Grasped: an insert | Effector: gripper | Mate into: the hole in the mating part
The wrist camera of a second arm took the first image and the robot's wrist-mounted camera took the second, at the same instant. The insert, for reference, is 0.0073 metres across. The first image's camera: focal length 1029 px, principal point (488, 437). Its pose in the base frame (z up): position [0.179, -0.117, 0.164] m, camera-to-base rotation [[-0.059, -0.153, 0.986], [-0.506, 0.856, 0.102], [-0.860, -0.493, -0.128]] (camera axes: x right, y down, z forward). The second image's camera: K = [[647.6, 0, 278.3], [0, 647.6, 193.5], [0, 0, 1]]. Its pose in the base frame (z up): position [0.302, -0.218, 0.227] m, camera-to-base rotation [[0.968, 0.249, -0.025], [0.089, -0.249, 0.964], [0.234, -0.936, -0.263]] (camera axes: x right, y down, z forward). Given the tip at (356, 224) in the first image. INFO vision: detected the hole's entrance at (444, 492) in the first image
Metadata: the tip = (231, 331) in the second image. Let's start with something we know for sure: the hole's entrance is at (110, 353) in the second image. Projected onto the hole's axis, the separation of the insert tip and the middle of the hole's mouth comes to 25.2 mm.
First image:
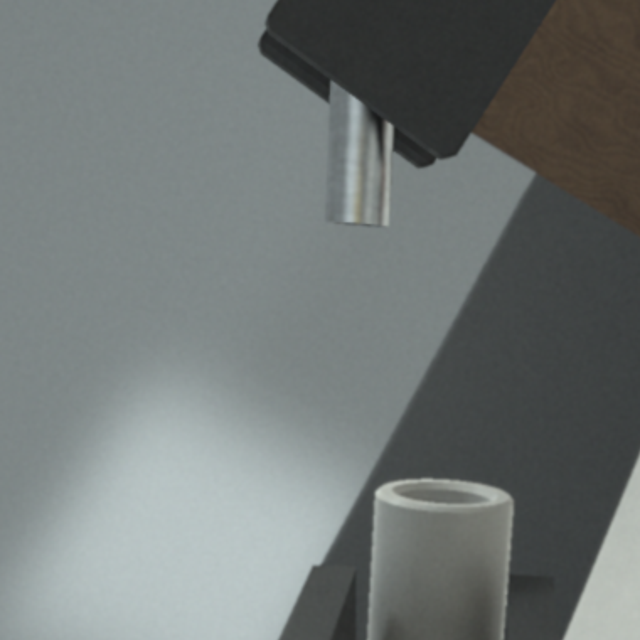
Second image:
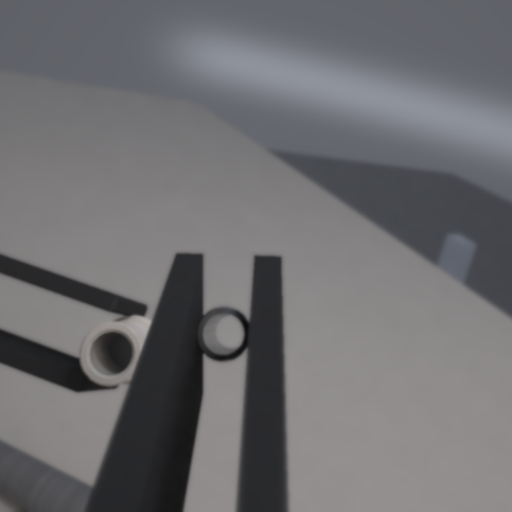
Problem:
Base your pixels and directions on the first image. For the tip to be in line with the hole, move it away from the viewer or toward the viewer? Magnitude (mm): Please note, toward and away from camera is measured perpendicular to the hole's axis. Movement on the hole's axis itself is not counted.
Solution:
Toward, 24.2 mm

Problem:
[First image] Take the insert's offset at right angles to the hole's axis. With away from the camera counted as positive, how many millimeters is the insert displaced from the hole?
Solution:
24.2 mm

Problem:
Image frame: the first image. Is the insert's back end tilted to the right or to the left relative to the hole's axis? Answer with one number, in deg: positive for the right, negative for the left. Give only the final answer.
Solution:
0.0

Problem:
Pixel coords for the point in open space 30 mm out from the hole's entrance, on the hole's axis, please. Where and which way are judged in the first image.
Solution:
(466, 164)

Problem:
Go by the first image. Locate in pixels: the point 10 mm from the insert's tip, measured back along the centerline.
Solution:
(361, 132)

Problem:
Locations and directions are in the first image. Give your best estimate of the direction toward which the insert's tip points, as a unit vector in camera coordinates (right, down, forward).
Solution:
[-0.07, 0.99, 0.15]

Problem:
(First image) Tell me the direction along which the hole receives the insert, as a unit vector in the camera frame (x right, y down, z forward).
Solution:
[-0.07, 0.99, 0.15]

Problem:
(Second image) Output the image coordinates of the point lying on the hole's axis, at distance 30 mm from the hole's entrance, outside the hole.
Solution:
(67, 362)

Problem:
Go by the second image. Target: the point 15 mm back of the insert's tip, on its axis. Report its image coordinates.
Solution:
(227, 332)

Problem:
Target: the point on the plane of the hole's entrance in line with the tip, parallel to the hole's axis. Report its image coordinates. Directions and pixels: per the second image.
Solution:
(237, 329)

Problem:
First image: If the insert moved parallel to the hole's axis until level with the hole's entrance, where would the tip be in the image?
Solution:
(345, 444)

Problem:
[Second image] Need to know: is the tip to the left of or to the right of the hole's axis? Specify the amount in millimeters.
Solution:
Right, 26.0 mm

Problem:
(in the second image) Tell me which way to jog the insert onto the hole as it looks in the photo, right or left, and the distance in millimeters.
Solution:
Left, 26.0 millimeters

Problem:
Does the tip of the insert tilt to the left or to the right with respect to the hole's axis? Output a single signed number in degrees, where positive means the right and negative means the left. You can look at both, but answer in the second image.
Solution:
0.0
